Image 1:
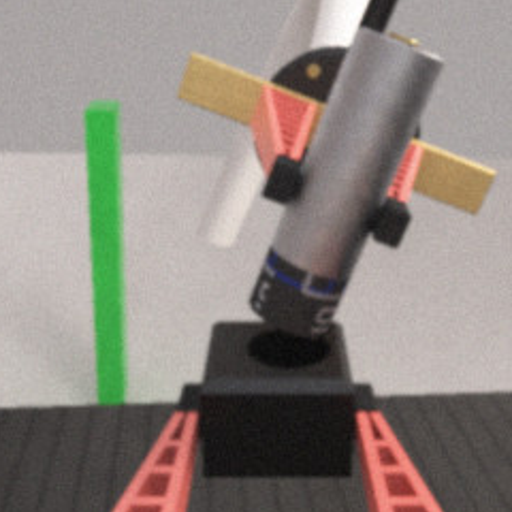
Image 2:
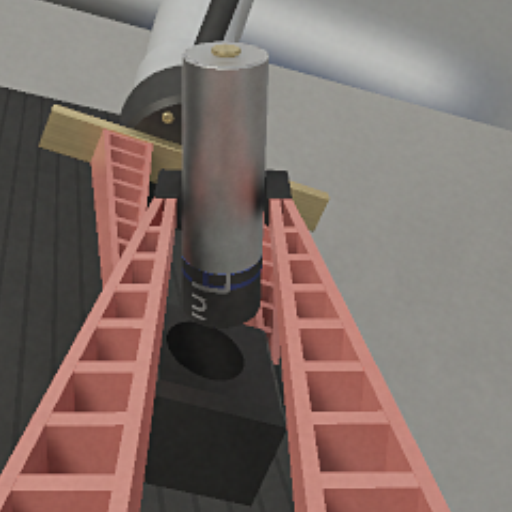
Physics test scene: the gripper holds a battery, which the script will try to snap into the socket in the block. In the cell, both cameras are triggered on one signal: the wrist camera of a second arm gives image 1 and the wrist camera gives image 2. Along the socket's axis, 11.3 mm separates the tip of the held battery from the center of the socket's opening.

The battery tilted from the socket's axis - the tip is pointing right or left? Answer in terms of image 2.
Right

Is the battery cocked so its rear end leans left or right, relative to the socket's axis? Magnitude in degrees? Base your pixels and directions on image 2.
Left, 19°

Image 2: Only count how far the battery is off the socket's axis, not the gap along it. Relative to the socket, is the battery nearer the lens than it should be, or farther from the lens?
Farther

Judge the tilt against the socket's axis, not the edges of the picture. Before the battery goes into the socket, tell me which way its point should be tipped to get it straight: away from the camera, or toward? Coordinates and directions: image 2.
Toward
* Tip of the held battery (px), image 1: (287, 315)
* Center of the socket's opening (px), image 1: (288, 347)
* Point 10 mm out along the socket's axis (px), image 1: (289, 312)
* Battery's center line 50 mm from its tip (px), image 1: (366, 127)
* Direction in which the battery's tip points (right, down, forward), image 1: [-0.36, 0.89, 0.28]
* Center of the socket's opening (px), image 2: (205, 349)
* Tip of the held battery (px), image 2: (221, 303)
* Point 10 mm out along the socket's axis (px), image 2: (219, 317)
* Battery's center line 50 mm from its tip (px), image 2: (224, 130)
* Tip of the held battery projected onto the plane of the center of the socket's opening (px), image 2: (206, 338)
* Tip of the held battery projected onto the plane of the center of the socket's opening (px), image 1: (287, 356)

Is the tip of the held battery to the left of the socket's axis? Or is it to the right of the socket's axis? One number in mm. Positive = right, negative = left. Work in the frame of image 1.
0
